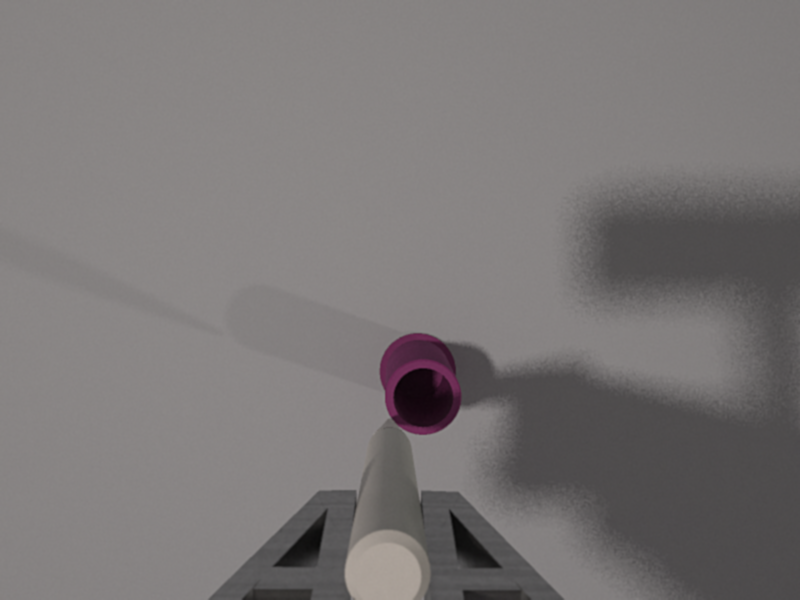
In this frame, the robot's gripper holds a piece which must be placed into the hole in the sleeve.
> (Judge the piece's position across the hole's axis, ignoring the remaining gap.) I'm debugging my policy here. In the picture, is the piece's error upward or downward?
Downward
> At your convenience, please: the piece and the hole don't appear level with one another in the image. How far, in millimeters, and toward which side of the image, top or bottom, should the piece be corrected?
Toward the top, 5.8 mm
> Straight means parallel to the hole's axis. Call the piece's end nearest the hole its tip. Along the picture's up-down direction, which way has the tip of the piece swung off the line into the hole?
Downward
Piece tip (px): [389, 421]
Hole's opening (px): [423, 397]
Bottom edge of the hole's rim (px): [423, 427]
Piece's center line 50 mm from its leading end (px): [389, 465]
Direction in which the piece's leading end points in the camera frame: [-0.01, 0.03, 1.00]
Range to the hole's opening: 17.4 cm
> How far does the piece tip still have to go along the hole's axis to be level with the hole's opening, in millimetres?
Hard to tell from nearly end-on: roughly 0 to 16 mm. A look from the side would settle it.
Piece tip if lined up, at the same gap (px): [423, 399]
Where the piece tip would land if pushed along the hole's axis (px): [389, 420]
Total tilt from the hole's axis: 6.0°
